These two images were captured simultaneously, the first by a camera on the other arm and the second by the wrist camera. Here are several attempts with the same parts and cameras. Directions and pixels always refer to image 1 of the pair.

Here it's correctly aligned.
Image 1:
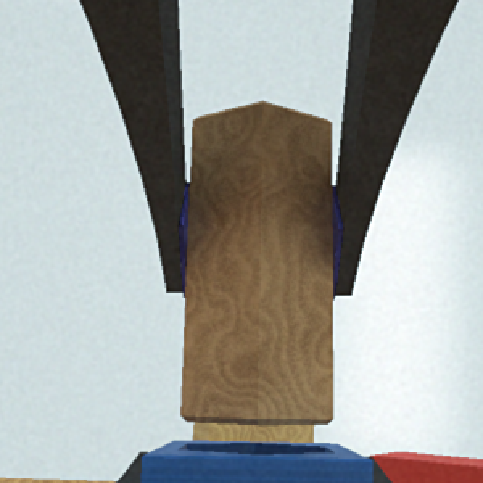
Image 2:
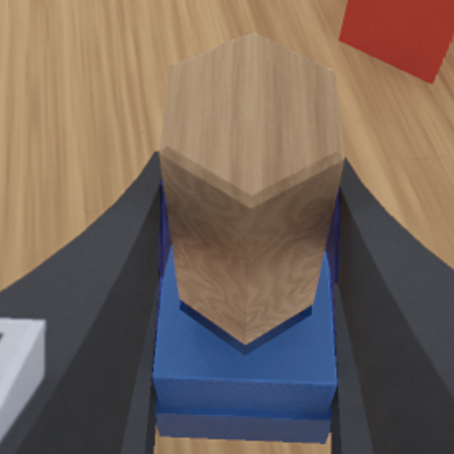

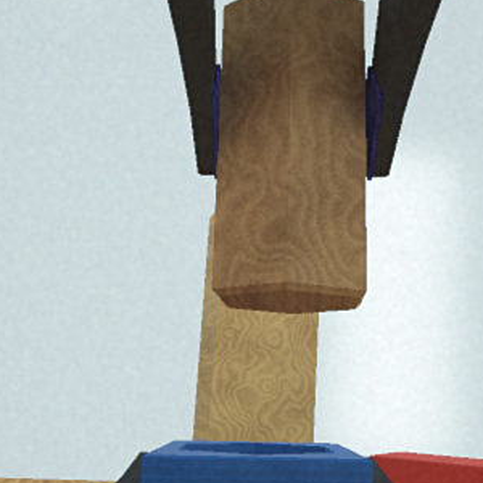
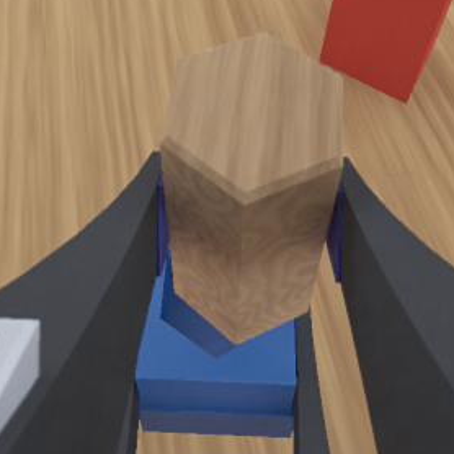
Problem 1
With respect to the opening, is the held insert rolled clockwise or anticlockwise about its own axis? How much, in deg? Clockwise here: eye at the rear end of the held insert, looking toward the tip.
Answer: 5 degrees clockwise
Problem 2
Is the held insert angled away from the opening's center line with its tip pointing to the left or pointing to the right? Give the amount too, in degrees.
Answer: 1 degree left
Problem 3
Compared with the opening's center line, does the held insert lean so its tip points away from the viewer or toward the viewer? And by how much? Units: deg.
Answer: 0 degrees
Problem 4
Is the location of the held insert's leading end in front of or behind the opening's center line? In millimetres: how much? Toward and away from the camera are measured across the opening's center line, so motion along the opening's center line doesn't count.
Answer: 5.9 mm in front
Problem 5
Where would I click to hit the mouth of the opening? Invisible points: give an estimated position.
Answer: [256, 448]

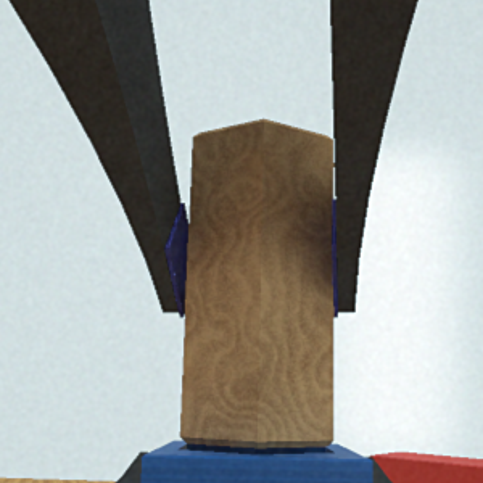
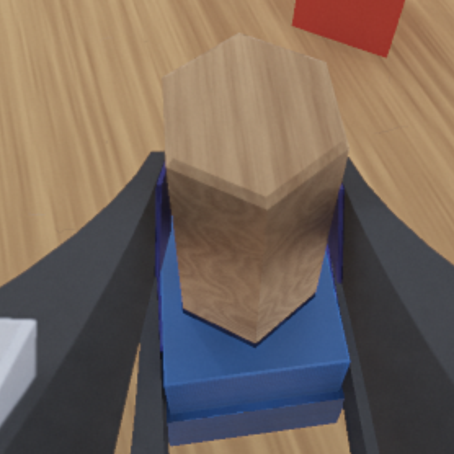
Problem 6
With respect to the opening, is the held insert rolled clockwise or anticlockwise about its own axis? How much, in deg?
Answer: 0 degrees
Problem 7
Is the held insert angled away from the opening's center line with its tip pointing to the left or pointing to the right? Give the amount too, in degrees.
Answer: 0 degrees
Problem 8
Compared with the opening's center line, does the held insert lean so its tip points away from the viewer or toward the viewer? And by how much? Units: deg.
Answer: 0 degrees
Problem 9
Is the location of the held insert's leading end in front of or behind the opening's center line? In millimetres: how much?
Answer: 0.0 mm
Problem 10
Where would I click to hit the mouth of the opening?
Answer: [256, 448]

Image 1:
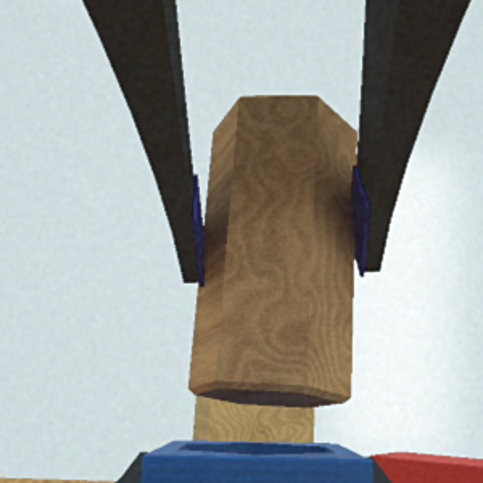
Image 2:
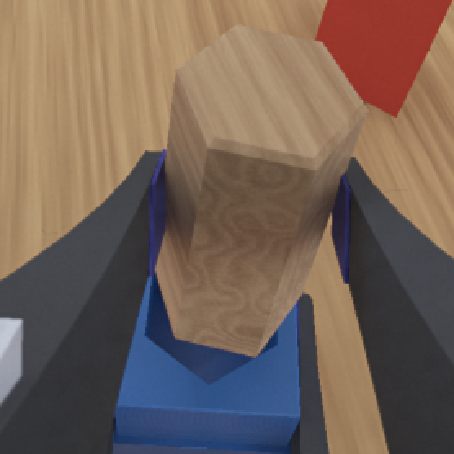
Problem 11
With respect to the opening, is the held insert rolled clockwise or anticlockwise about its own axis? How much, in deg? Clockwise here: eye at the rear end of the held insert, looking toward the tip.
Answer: 22 degrees anticlockwise
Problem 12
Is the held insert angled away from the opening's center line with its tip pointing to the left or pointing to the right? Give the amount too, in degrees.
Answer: 3 degrees left
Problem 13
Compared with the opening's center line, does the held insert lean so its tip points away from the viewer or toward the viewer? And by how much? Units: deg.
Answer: 6 degrees toward
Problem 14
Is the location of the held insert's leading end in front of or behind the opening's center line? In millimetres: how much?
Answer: 0.2 mm behind
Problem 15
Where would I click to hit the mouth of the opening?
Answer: [256, 448]

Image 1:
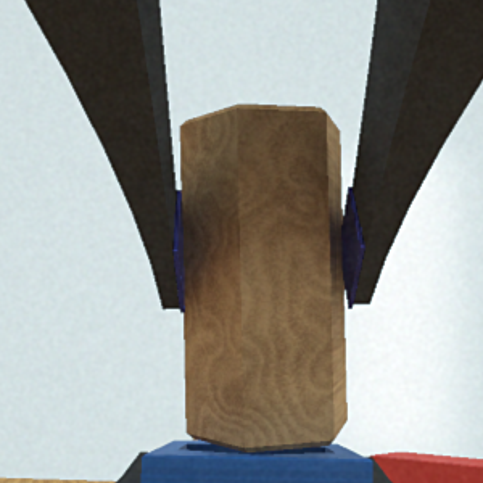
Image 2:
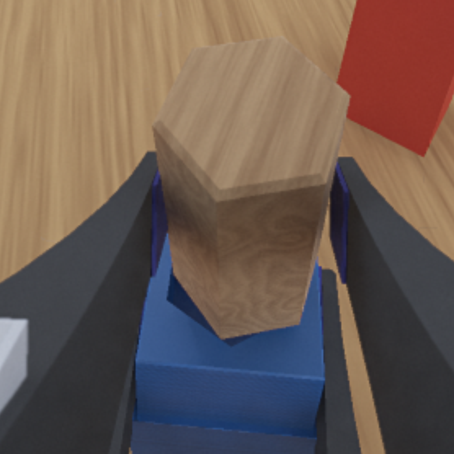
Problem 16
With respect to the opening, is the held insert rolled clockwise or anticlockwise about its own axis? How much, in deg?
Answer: 17 degrees clockwise
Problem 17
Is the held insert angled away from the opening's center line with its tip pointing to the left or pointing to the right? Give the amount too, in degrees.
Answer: 2 degrees right
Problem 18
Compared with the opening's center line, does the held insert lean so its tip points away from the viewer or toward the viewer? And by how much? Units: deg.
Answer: 11 degrees away
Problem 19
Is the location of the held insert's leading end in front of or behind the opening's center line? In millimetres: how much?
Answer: 0.2 mm in front
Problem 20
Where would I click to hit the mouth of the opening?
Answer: [256, 448]

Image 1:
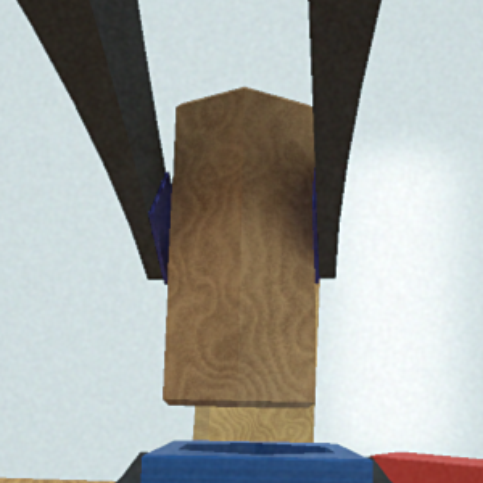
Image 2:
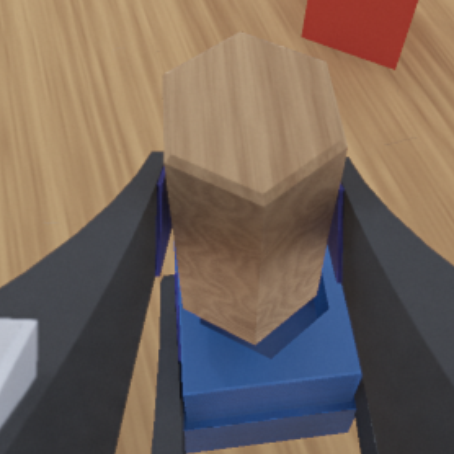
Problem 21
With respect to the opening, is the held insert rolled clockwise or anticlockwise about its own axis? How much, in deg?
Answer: 1 degree clockwise
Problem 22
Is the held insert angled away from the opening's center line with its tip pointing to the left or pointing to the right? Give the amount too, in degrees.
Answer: 0 degrees
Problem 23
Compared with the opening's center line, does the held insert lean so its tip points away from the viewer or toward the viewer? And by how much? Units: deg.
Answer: 0 degrees
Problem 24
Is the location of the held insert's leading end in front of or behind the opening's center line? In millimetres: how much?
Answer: 0.1 mm behind
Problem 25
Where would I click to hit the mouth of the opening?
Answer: [256, 448]
